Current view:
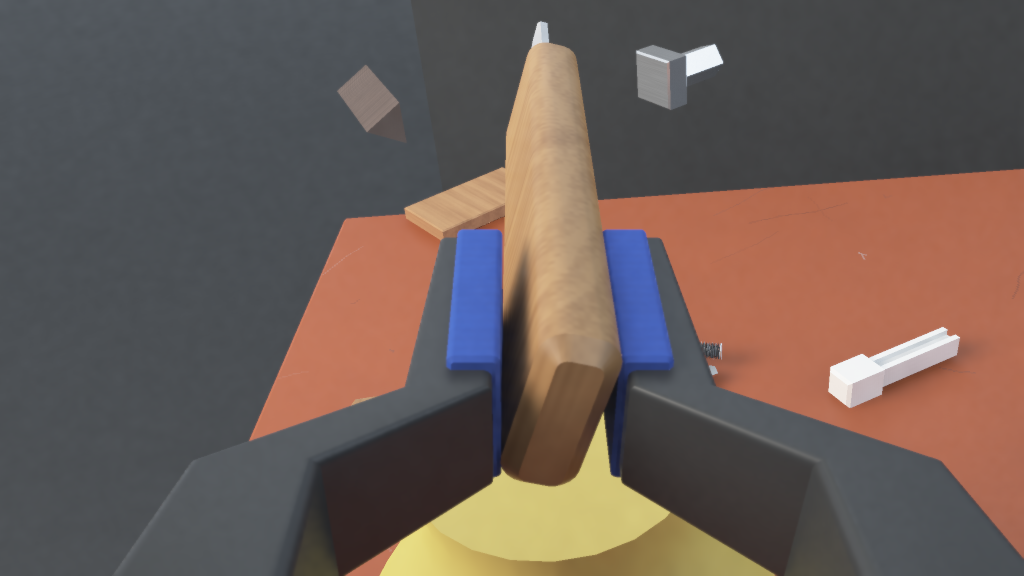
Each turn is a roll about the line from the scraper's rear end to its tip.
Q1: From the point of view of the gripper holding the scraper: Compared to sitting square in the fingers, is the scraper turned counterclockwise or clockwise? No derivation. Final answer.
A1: clockwise

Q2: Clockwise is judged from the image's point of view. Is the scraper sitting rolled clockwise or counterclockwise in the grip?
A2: clockwise

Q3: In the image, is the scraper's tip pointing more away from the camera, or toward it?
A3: away

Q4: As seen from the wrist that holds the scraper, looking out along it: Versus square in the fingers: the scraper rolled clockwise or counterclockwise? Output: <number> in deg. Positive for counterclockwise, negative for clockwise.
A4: -14
